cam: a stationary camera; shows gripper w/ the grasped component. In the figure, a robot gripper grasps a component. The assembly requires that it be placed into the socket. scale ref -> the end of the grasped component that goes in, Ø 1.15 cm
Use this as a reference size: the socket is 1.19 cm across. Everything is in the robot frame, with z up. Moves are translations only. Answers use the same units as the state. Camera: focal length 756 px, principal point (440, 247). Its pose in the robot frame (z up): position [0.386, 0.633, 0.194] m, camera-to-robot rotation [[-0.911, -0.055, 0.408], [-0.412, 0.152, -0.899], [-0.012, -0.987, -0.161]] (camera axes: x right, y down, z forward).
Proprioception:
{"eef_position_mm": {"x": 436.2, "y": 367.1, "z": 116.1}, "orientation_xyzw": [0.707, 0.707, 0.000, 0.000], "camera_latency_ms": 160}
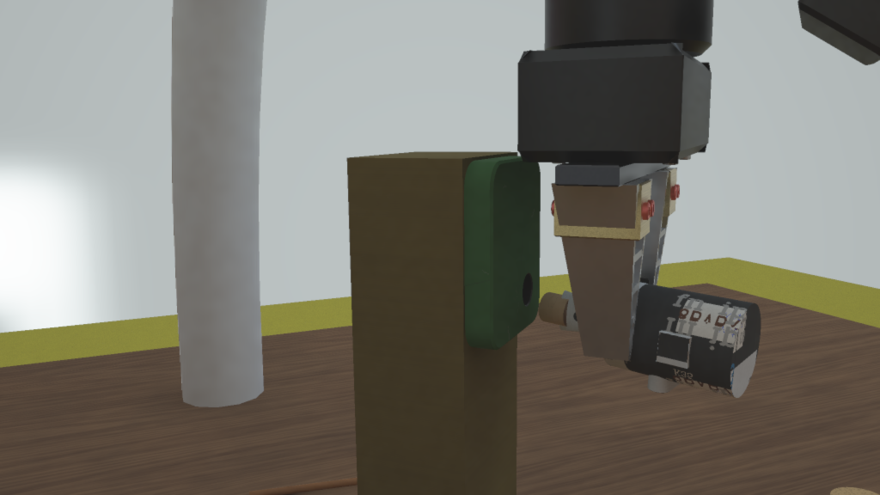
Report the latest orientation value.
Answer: [0.707, 0.707, 0.000, 0.000]
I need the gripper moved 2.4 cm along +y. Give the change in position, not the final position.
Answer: {"x": 0.0, "y": 24.0, "z": 0.0}
